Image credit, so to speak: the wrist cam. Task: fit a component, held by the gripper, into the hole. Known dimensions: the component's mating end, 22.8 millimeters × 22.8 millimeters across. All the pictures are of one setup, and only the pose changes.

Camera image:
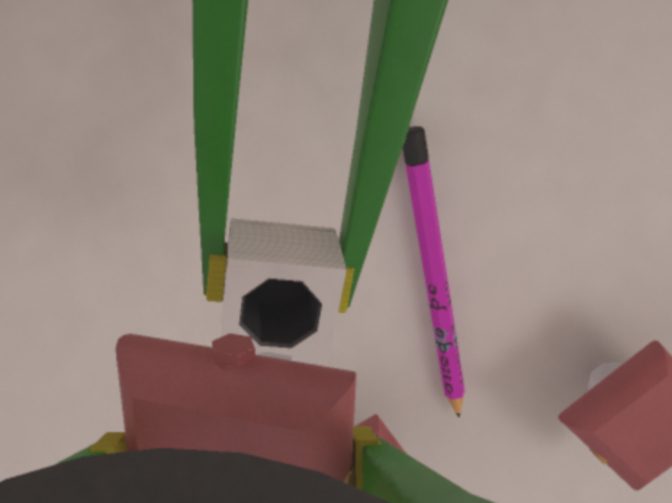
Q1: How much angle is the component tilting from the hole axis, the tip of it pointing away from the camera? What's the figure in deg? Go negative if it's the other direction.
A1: 5.1
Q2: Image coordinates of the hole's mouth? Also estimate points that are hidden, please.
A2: [280, 314]
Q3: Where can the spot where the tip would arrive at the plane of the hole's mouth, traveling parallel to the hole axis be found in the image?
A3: [276, 325]
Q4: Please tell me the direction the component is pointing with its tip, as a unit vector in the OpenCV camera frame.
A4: [0.31, -0.40, 0.86]
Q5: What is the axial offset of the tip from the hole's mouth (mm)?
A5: 28.5

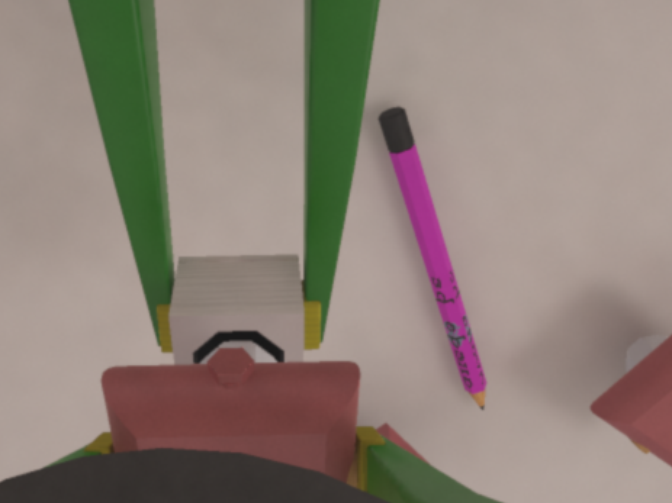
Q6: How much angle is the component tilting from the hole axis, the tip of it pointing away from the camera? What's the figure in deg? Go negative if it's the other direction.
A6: 0.0
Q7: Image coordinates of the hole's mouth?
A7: [239, 366]
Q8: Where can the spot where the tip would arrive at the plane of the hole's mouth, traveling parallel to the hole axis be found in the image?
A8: [239, 366]
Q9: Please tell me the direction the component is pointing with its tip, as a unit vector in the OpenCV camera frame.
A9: [-0.02, -0.55, 0.83]
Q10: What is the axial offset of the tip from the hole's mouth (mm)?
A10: 0.1

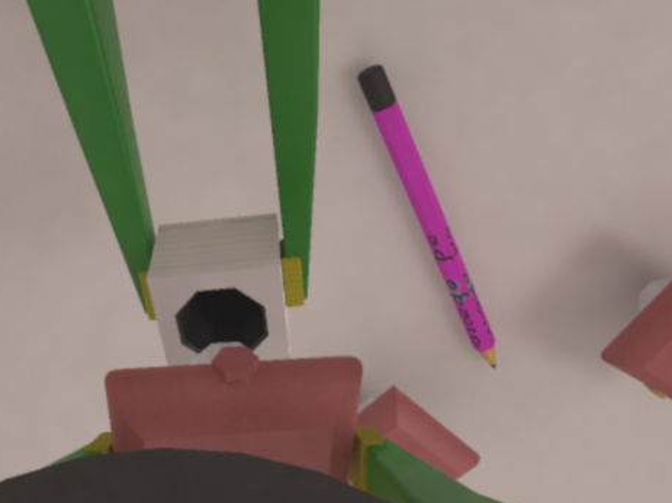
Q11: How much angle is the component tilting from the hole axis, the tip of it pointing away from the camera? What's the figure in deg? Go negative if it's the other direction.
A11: 1.2
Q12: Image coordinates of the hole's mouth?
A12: [222, 325]
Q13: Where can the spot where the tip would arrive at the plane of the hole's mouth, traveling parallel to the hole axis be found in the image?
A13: [226, 349]
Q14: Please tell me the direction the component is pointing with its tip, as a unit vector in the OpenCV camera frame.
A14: [-0.12, -0.54, 0.83]
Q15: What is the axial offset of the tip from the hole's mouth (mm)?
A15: 8.0

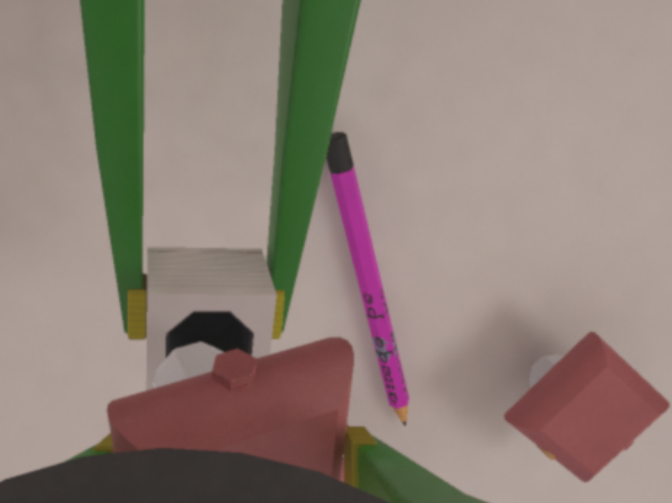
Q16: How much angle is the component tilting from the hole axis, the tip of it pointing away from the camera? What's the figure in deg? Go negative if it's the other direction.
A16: -7.8
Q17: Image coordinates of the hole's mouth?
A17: [209, 348]
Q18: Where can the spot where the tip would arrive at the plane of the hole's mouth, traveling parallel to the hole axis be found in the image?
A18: [187, 348]
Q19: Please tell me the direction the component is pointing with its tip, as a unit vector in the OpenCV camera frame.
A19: [-0.41, -0.54, 0.74]
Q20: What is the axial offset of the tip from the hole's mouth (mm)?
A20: 10.5
